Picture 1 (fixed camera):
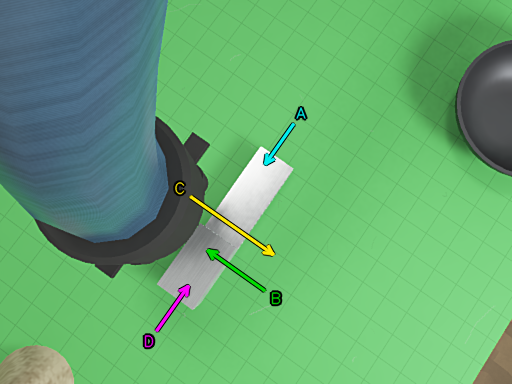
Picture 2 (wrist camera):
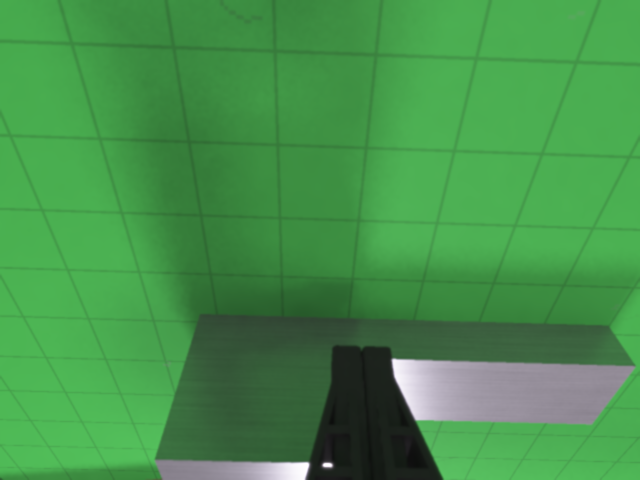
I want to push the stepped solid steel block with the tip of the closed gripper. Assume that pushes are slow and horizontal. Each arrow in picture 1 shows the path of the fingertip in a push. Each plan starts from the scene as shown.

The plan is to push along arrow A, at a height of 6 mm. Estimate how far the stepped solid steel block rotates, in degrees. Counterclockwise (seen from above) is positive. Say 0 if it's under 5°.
0

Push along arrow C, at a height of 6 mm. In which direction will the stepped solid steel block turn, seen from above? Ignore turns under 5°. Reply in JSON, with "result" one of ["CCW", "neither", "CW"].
{"result": "CW"}

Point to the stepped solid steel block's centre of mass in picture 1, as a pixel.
[217, 241]
